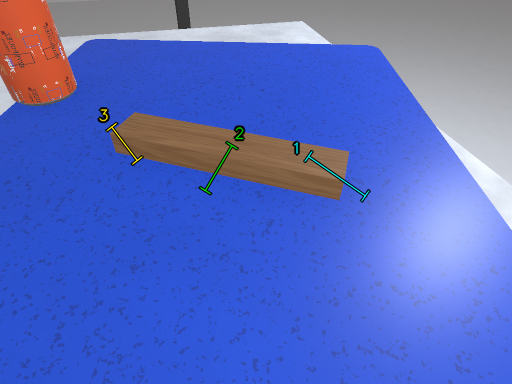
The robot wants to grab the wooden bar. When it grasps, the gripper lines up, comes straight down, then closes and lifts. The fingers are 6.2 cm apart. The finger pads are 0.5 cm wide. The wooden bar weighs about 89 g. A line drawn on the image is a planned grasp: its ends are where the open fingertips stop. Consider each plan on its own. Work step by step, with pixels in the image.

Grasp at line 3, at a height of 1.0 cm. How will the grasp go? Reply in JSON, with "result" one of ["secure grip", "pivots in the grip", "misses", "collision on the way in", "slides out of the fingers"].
Open fingertips: (111, 127) and (137, 160)
Way in: clear.
The fingers overlap it by 1.0 cm from their tips.
They meet a corner or a slope.
That's too steep for friction to hold.
Answer: {"result": "slides out of the fingers"}

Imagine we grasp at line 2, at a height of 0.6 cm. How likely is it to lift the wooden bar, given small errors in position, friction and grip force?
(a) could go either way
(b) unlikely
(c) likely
Open fingertips: (205, 190) and (232, 145)
Way in: a finger hits the wooden bar at (230, 129).
Answer: b
